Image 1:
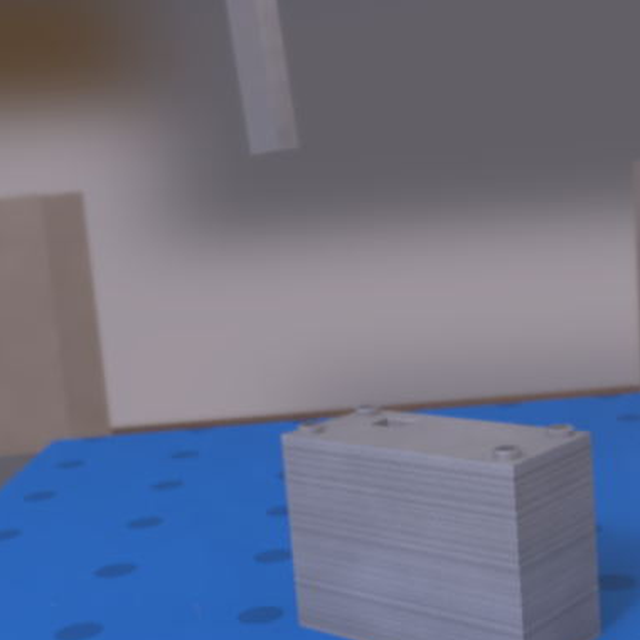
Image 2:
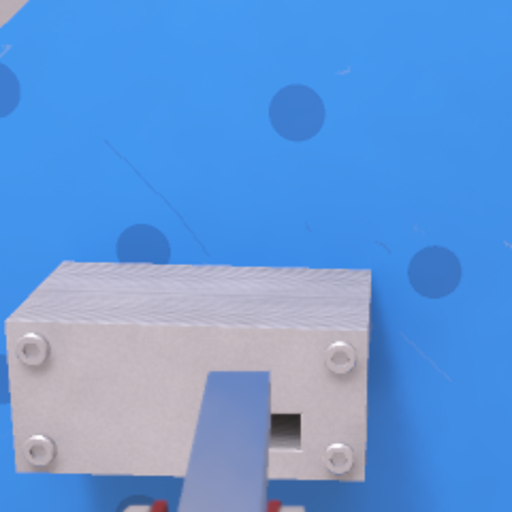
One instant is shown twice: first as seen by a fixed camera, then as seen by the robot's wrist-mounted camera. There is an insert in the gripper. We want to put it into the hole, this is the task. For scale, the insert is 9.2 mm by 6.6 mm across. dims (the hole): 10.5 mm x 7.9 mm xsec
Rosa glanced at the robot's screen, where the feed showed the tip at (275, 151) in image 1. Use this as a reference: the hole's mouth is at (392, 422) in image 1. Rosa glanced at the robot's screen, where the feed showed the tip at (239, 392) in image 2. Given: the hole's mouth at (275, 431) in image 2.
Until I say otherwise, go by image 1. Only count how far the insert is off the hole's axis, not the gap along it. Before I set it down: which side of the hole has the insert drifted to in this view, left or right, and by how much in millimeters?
Left, 23.2 millimeters
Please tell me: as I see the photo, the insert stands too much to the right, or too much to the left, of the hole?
Too much to the left
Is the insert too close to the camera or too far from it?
Too close
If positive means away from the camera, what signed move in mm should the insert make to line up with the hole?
+23.6 mm
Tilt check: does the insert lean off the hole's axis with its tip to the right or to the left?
Right
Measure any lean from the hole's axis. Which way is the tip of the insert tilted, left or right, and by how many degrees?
Right, 4 degrees
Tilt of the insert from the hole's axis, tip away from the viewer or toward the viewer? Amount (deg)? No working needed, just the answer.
1° toward
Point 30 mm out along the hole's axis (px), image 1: (383, 310)
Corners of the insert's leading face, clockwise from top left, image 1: (251, 154), (279, 150), (299, 148), (271, 152)
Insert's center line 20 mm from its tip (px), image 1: (261, 64)
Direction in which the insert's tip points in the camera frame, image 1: [0.14, 0.98, 0.16]
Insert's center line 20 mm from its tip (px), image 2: (234, 434)
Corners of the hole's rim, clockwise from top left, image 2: (250, 413), (301, 414), (300, 450), (250, 449)
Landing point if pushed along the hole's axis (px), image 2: (276, 277)
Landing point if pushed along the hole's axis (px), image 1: (302, 451)
